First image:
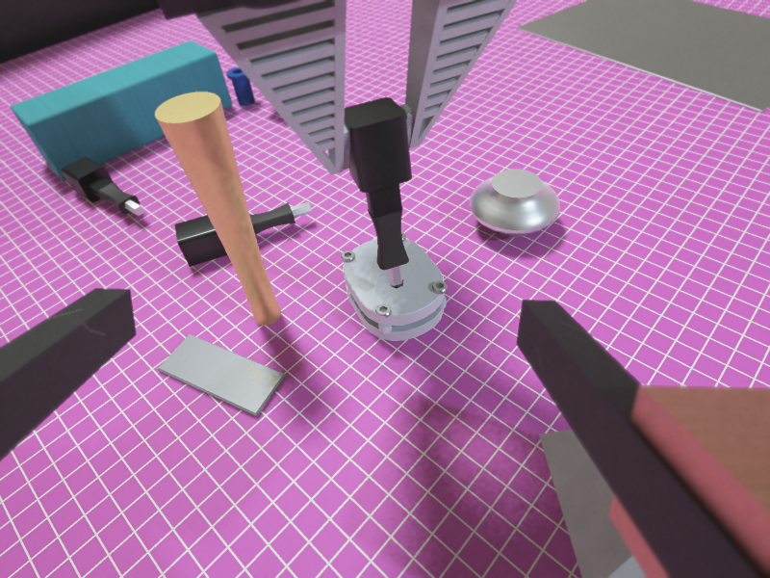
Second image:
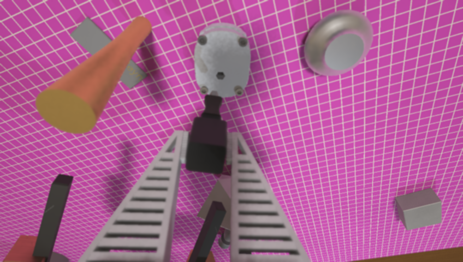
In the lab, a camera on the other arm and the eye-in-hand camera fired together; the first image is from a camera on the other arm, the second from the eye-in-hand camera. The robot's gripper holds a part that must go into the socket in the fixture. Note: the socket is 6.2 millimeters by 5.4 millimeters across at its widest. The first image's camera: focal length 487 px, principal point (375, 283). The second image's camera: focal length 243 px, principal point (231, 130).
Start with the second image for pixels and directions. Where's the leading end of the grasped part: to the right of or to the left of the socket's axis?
left
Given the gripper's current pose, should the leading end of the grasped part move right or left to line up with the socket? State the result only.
right
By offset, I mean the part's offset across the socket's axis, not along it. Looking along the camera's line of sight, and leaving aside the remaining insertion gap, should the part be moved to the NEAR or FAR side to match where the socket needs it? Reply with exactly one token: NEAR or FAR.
NEAR
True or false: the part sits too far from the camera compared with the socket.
True
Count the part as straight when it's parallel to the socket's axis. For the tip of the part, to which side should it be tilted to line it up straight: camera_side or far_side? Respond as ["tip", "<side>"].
["tip", "camera_side"]
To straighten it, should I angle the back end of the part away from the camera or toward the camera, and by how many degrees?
Away from the camera, 6 degrees
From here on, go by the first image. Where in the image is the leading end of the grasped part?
(395, 281)
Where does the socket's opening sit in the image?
(396, 282)
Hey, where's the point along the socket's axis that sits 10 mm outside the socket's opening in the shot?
(395, 264)
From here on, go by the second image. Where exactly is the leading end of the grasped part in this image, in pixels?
(214, 93)
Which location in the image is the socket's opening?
(220, 75)
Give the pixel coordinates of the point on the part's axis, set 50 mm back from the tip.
(208, 140)
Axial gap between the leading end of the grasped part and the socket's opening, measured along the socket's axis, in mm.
9.9 mm
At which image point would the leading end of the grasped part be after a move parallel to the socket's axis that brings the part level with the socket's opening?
(214, 86)
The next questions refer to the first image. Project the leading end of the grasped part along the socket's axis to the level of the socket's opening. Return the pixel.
(397, 299)
